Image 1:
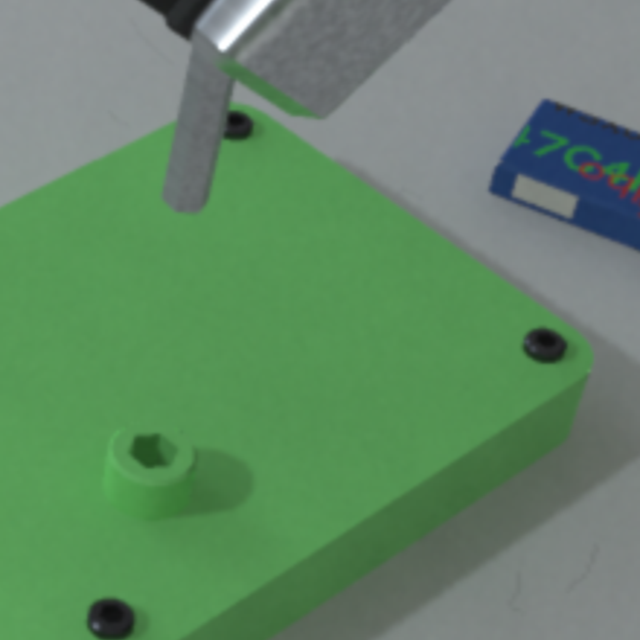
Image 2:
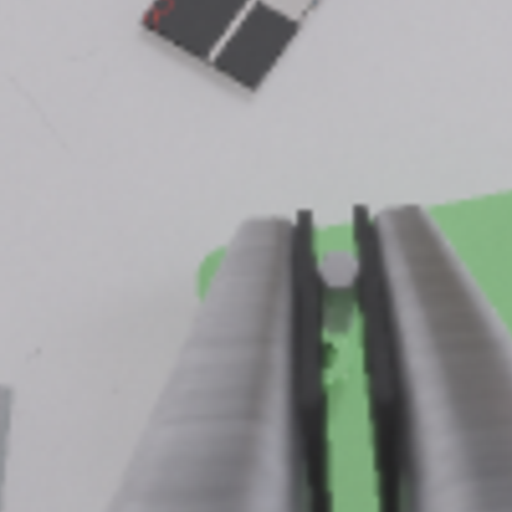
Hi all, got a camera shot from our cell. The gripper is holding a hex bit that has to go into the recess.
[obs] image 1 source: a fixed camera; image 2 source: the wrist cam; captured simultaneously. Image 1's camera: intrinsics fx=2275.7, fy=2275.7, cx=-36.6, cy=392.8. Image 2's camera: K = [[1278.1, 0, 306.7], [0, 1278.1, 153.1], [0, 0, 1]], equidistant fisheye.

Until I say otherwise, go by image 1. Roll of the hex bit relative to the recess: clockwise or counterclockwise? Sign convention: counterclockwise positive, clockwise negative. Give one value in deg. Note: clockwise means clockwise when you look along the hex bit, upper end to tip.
-7
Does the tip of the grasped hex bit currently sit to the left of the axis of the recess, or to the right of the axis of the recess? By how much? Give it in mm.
left, 0.8 mm
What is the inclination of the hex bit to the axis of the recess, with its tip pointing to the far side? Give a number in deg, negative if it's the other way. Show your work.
If it were straight, the hex bit would be seen about 51° from end-on
It's seen about 54° from end-on
Its upper end leans 54 - 51 = 3° to the far side, so its tip points to the near side
Answer: -3
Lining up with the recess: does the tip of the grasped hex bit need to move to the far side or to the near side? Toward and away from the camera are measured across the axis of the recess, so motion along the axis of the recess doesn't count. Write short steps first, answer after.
Tip at (184, 202), recess at (153, 450)
Gap along the axis ≈ 29.5 mm
Pushed straight in, it lands at (148, 428)
Its miss has a component of 21.2 px to the far side
Scale that way ≈ 7.0 px/mm
Offset = 21.2 / 7.0 = 3.0 mm
Answer: near side
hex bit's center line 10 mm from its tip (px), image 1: (203, 112)
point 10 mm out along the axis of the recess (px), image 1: (164, 378)
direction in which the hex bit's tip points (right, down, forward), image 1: [-0.11, 0.74, 0.66]
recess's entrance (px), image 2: (320, 355)
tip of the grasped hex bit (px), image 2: (337, 320)
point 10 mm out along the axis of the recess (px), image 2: (318, 341)
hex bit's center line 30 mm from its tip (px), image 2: (338, 277)
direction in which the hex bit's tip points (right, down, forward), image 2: [0.02, 0.27, 0.96]
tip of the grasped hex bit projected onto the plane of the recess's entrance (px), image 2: (339, 363)
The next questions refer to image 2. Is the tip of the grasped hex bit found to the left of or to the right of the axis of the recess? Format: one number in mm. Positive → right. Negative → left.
2.8
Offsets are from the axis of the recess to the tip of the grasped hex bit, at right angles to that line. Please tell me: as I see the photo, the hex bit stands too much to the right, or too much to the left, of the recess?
Too much to the right
